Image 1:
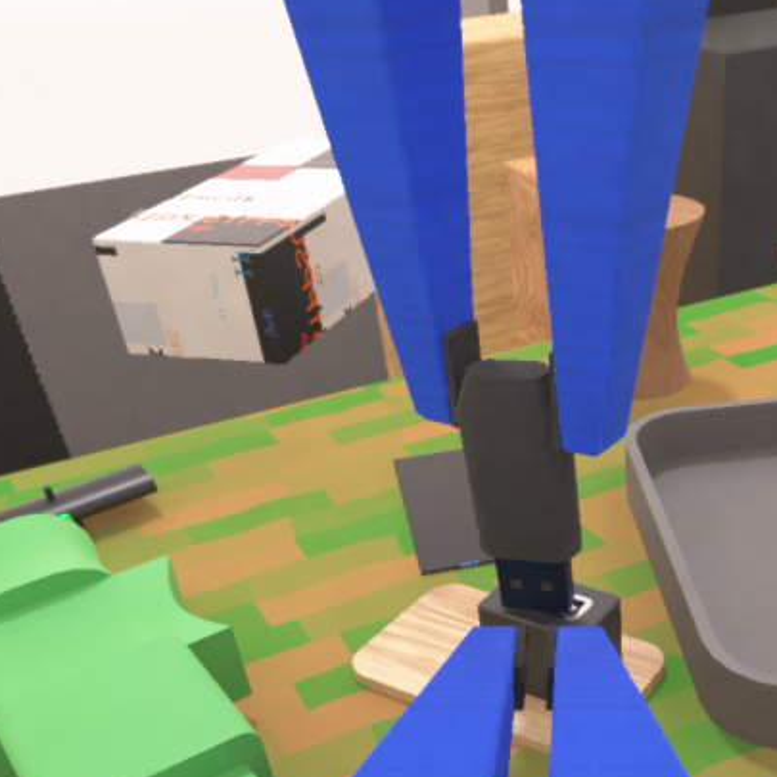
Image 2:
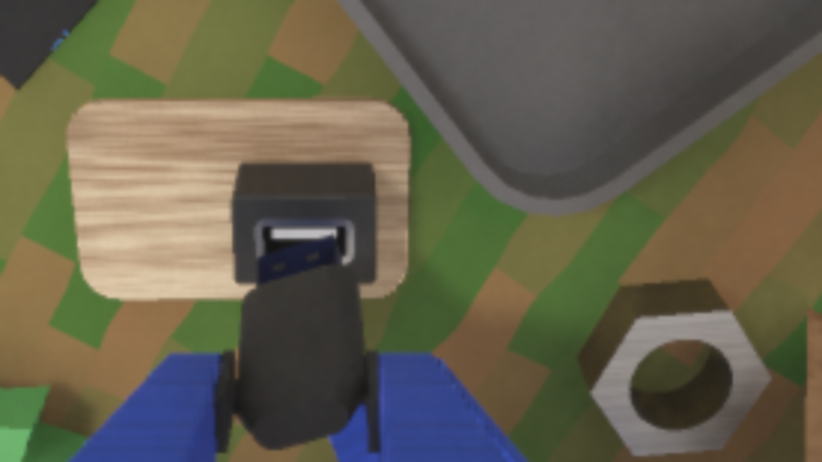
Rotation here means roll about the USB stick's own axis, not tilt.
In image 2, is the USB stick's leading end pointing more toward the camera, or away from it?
away

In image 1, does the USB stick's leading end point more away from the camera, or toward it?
away

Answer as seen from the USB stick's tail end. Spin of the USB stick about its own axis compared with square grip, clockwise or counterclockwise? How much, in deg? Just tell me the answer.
17.8° counterclockwise
